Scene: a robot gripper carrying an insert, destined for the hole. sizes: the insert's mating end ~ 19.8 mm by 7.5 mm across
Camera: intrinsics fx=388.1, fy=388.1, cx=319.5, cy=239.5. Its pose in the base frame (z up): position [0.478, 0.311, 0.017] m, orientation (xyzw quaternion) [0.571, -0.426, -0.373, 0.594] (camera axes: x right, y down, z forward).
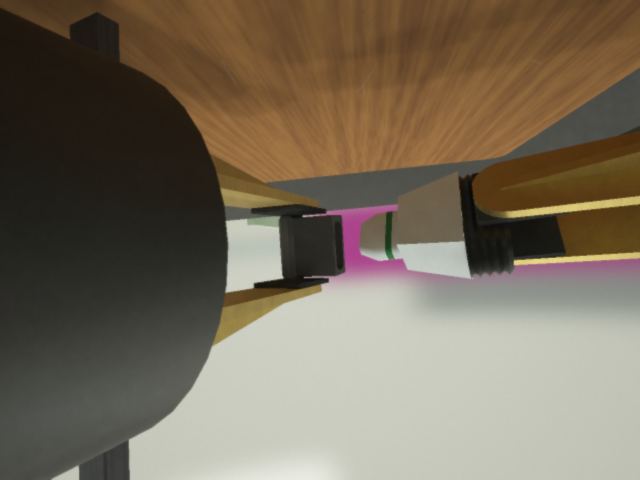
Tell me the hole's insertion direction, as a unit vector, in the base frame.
[-0.70, 0.71, -0.04]

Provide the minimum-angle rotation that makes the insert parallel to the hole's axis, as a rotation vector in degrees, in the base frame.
[-3, -3, 0]

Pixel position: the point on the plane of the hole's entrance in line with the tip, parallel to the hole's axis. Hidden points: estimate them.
(338, 239)

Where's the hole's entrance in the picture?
(339, 244)

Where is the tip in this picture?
(362, 238)

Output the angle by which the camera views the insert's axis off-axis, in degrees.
73

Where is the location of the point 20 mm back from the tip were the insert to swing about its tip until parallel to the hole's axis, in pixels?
(413, 236)

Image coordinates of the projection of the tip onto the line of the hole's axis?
(362, 243)

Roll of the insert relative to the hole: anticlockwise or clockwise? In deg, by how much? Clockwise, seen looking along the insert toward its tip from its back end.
38 degrees clockwise

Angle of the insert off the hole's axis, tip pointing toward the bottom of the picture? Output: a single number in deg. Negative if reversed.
5

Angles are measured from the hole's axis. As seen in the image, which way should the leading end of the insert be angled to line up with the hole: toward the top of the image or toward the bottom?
top

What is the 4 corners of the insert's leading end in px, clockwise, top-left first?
(361, 221), (365, 228), (362, 256), (358, 249)

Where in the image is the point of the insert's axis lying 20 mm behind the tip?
(413, 231)

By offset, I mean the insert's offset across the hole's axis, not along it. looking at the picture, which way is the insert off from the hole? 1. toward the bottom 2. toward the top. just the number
2

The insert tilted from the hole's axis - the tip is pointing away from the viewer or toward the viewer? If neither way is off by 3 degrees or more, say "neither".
neither
